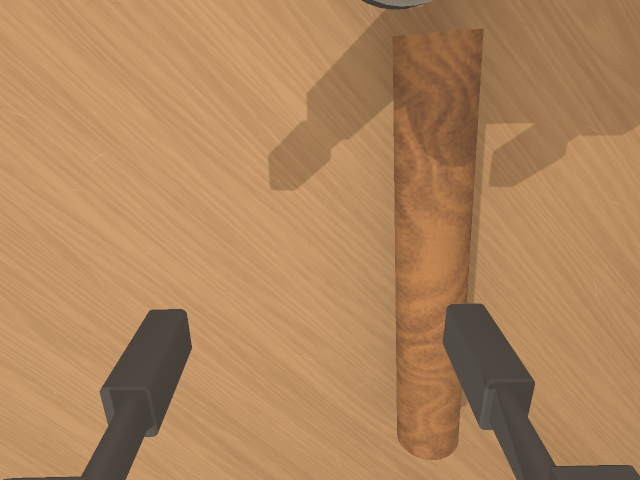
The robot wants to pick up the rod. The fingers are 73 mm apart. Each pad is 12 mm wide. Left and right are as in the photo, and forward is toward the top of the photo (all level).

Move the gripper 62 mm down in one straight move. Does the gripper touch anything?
Yes.
